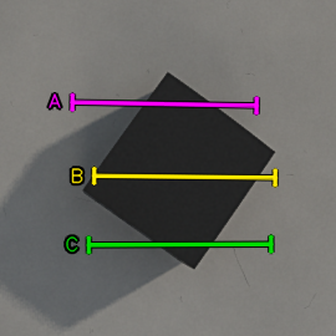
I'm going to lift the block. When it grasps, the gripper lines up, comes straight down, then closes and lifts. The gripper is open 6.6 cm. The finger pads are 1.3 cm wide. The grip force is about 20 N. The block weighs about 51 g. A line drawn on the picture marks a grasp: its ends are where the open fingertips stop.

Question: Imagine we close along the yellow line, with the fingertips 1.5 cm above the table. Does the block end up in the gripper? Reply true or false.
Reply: false
